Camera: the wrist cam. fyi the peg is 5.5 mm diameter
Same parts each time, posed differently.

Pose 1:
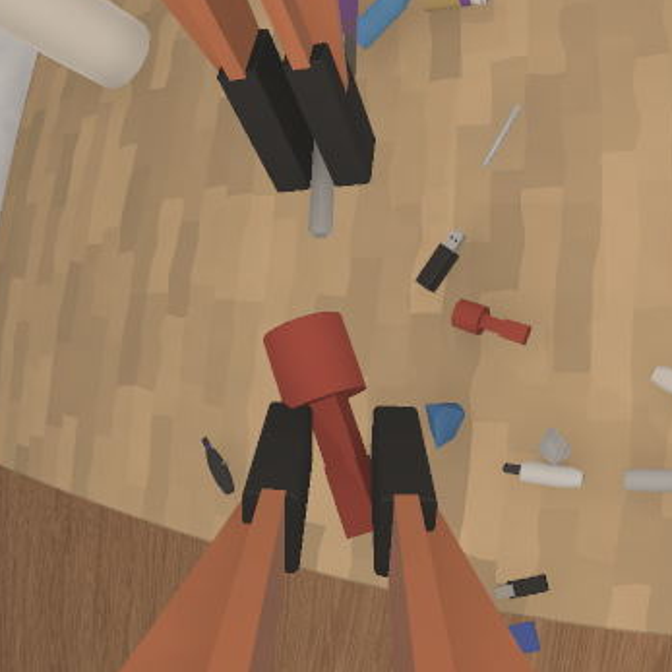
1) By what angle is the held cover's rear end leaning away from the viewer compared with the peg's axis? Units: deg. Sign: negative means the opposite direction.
1
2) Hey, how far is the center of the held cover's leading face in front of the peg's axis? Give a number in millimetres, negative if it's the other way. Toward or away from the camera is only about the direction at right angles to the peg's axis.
5.6
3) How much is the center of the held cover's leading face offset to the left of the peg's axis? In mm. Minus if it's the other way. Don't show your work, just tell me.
2.7
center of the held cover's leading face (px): (301, 327)
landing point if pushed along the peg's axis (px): (308, 224)
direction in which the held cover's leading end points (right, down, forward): [-0.32, -0.89, 0.33]
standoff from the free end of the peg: 22.9 mm

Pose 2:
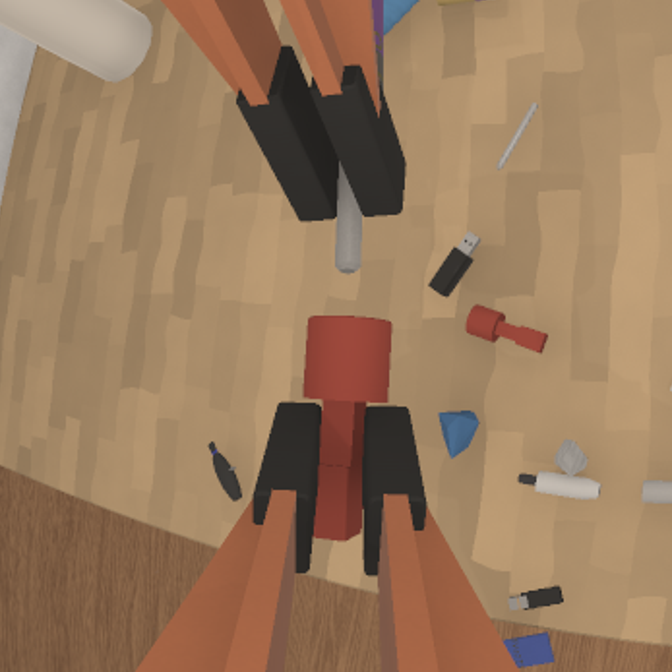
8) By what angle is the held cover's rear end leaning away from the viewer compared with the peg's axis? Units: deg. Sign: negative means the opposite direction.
9
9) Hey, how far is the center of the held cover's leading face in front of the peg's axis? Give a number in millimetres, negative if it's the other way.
0.7
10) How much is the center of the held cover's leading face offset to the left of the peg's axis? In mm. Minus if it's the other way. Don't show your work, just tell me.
-0.9
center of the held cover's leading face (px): (350, 320)
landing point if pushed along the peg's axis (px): (352, 270)
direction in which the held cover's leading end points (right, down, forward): [0.06, -0.98, 0.21]
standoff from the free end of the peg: 10.6 mm

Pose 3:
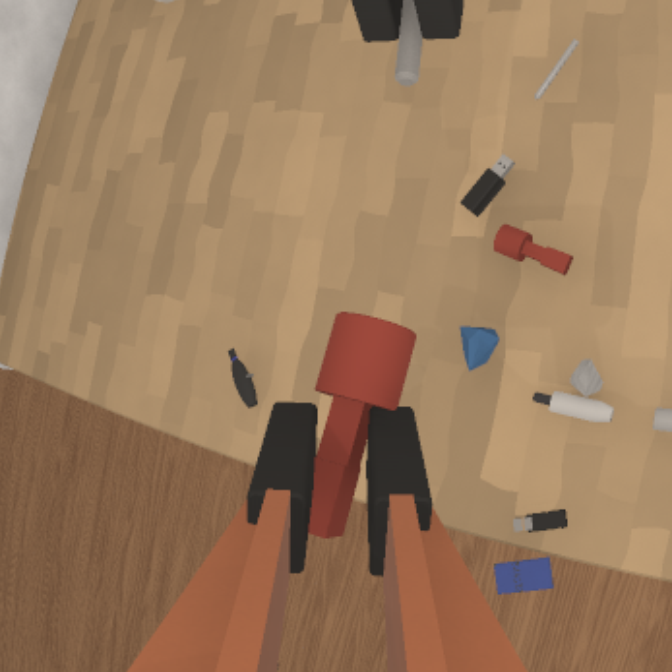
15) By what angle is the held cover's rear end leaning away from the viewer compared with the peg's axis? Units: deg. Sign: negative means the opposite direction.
3
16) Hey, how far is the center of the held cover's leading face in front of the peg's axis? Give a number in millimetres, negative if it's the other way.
-4.3
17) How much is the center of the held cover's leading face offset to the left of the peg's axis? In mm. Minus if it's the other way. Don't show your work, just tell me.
0.3
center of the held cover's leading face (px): (376, 324)
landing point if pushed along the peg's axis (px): (403, 91)
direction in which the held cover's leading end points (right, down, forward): [0.27, -0.93, 0.25]
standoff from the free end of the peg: 54.6 mm

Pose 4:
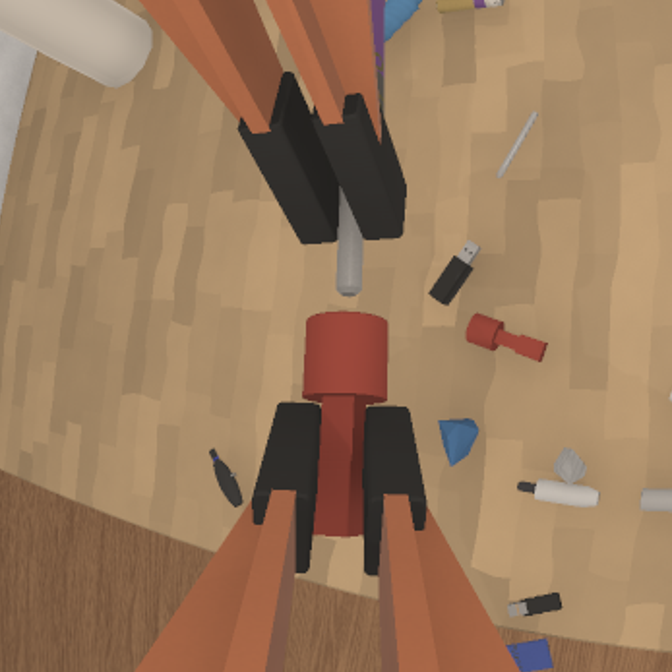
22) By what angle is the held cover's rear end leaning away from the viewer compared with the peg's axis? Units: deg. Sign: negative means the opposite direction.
0
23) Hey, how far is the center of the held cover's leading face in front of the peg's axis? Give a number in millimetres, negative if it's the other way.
0.0
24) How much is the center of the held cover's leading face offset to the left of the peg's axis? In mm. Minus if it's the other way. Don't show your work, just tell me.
0.0
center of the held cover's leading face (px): (347, 321)
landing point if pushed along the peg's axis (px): (348, 294)
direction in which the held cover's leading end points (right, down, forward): [0.04, -0.93, 0.36]
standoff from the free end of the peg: 5.9 mm

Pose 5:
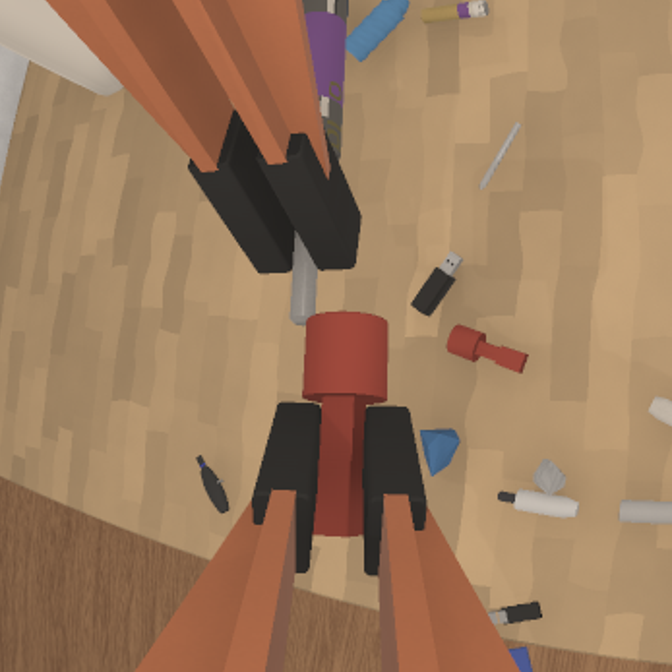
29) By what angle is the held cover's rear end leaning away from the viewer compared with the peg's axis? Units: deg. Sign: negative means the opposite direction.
0
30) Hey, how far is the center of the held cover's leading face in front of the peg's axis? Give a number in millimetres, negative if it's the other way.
5.7
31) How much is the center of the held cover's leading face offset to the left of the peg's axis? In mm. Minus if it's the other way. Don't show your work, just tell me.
-9.5
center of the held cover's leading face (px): (347, 321)
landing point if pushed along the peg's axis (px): (347, 319)
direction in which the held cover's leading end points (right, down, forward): [0.04, -0.93, 0.36]
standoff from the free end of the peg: 0.5 mm

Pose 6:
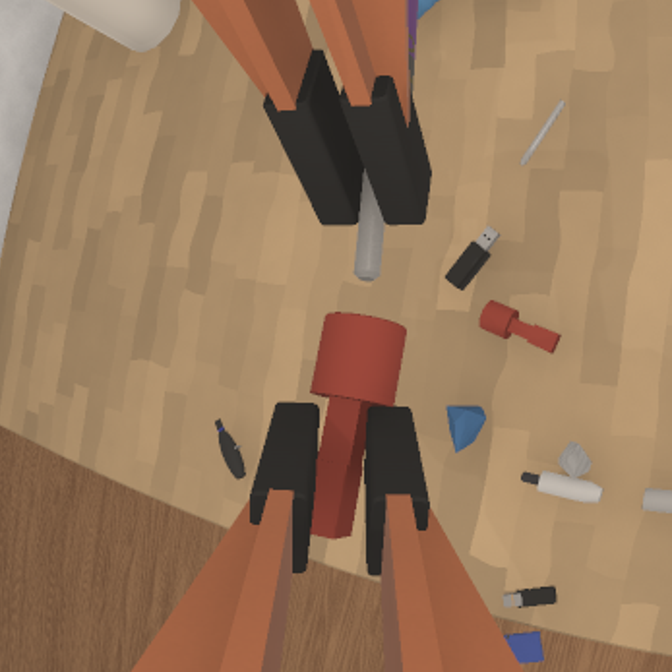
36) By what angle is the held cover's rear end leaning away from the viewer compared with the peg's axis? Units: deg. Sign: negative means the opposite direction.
3
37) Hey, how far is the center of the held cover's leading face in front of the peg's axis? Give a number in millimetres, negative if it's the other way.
-1.3
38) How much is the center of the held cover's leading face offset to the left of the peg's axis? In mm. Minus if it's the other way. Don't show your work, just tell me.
-0.8
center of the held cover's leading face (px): (366, 322)
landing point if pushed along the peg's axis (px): (370, 281)
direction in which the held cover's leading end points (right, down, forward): [0.18, -0.94, 0.27]
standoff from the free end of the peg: 8.7 mm

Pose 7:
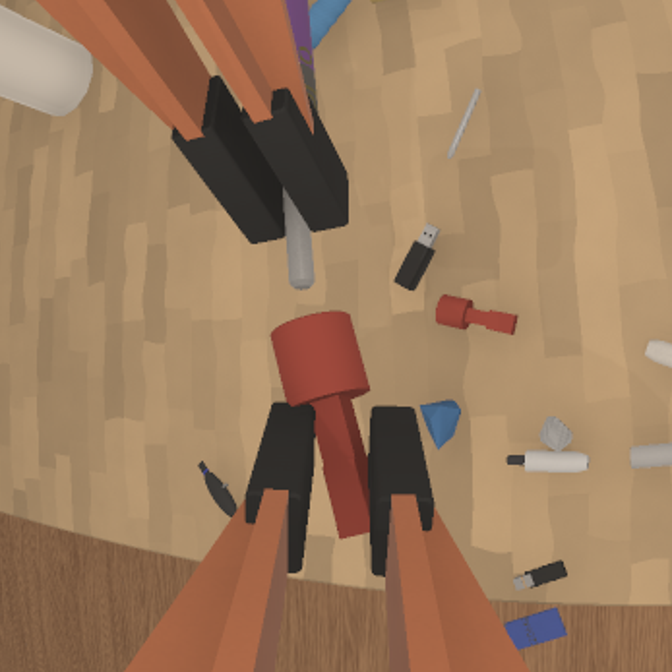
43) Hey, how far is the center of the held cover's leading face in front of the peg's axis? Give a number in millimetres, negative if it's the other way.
0.7
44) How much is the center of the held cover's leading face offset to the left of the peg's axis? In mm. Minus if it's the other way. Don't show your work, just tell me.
-1.0
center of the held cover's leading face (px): (310, 325)
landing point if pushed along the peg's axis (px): (306, 286)
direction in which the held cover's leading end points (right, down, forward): [-0.25, -0.90, 0.34]
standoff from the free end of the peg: 8.4 mm

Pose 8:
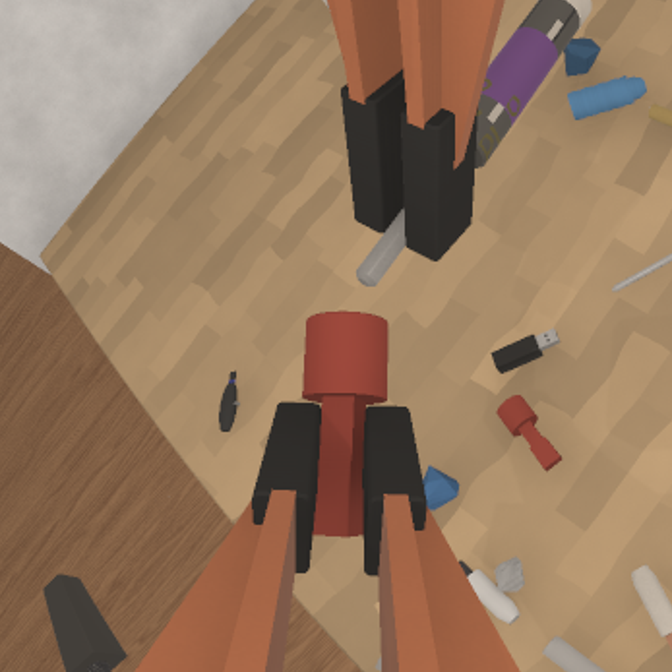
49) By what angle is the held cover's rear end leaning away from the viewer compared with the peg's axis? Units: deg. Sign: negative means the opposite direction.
-6
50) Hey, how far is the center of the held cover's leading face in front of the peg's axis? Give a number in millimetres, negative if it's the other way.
4.9
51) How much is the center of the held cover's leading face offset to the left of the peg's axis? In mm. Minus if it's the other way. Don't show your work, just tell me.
-2.4
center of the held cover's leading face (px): (347, 321)
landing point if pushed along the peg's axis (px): (375, 283)
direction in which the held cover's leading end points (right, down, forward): [0.04, -0.93, 0.36]
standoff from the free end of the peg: 10.1 mm
